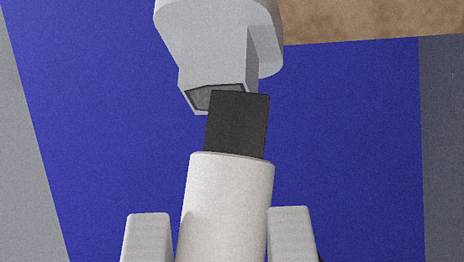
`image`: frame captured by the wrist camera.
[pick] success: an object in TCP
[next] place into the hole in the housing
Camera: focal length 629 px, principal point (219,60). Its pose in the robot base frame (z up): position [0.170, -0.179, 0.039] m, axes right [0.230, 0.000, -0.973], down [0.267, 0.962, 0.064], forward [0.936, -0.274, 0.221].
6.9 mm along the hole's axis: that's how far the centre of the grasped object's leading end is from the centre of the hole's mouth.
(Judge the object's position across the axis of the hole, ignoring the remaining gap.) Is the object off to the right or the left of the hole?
It's off to the right.
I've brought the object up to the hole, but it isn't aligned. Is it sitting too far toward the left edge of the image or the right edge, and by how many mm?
The right edge, 5.1 mm
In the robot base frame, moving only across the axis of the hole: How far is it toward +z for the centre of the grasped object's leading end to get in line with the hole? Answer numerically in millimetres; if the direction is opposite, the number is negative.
8.6
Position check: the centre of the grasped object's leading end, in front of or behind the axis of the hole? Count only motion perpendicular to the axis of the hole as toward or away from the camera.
In front
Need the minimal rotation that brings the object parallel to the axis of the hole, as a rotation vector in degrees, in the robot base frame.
[-8, -2, 13]
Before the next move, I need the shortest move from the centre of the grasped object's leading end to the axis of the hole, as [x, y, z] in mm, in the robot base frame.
[13.3, 3.4, 8.6]
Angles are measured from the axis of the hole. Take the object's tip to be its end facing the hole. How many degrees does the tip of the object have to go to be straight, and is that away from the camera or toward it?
15°, away from the camera
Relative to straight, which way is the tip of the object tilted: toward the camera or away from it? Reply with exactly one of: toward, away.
toward
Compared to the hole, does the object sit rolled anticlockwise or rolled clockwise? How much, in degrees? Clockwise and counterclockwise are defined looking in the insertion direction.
10 degrees clockwise
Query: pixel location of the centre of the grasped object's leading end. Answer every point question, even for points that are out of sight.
(241,97)
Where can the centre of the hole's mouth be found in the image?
(218,99)
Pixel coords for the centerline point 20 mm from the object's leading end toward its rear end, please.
(228,190)
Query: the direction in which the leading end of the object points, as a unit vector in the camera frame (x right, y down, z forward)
[0.14, -0.96, 0.26]
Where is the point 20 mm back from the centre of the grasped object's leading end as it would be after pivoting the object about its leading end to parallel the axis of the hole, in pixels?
(237,186)
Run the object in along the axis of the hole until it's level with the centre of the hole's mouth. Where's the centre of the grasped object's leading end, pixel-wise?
(242,69)
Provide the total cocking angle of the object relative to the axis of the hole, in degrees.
15
